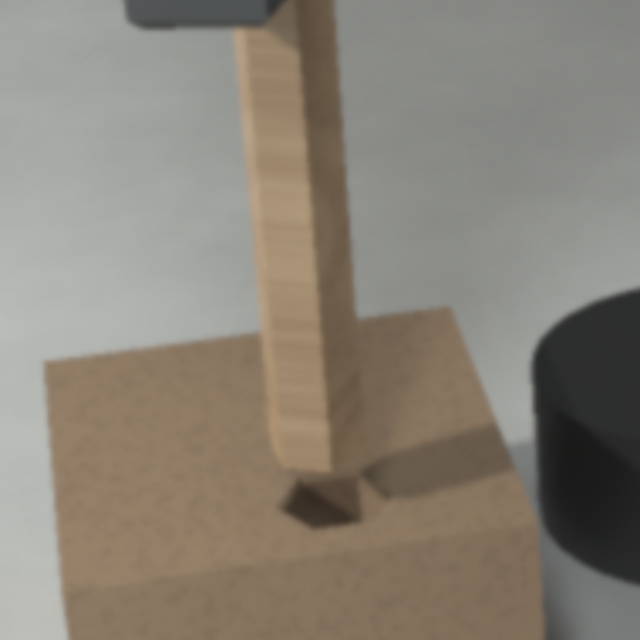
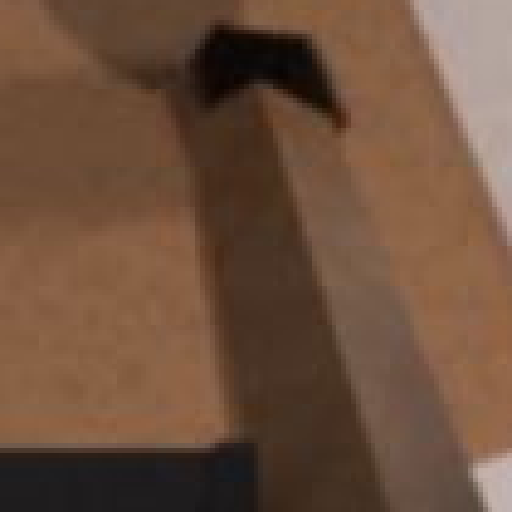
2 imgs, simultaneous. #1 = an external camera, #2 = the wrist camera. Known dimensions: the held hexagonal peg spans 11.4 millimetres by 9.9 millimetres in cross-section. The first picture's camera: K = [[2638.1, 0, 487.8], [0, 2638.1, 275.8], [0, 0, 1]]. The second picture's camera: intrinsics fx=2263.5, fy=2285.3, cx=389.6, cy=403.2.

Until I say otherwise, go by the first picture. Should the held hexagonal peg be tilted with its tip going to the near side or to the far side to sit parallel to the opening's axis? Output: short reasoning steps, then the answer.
If it were straight, the held hexagonal peg would be seen about 61° from end-on
It's seen about 55° from end-on
Its tail end leans 61 - 55 = 6° to the near side, so its tip points to the far side
Answer: near side

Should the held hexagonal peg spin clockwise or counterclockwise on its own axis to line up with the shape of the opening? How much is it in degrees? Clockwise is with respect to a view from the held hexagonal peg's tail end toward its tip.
22° counterclockwise

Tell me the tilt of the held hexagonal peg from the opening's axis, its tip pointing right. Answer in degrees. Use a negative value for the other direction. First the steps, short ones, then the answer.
Tip at [318, 448]
50 mm back along its center line: [287, 64]
If it were straight, that would be at [278, 48]
The difference has a component of 7.2 px right
At about 9.28 px/mm, that's 7.2 / 9.28 = 0.8 mm
Its tail end leans asin(0.8 / 50) = 1° that way, so its tip points left
Answer: -1
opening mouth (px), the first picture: [336, 498]
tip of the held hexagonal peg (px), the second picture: [260, 160]
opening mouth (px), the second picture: [252, 109]
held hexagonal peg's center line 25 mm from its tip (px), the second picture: [292, 277]
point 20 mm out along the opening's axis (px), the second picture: [249, 203]
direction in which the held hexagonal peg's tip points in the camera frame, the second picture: [-0.13, -0.37, 0.92]
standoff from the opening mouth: 7.1 mm
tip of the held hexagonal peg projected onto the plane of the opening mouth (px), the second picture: [260, 129]
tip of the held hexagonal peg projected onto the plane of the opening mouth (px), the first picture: [323, 500]
